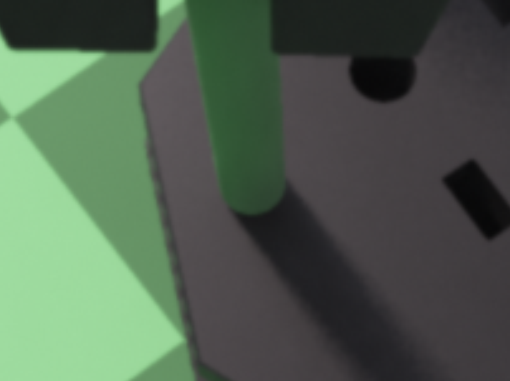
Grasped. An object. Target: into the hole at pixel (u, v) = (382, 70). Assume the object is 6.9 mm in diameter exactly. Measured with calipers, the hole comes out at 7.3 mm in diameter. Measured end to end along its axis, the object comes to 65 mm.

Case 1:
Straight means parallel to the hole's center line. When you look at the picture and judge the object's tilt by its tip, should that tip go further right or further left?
The tip should go further left.
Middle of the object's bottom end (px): [252, 182]
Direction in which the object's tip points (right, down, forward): [0.05, 0.22, 0.97]
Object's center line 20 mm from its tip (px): [243, 108]
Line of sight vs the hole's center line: 25°
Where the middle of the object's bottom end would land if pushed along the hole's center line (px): [251, 187]
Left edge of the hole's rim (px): [349, 63]
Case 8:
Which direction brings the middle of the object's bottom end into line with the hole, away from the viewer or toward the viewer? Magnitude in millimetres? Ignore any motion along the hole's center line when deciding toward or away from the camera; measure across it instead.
15.8 mm away
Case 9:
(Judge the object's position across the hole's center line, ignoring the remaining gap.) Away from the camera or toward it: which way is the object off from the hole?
toward
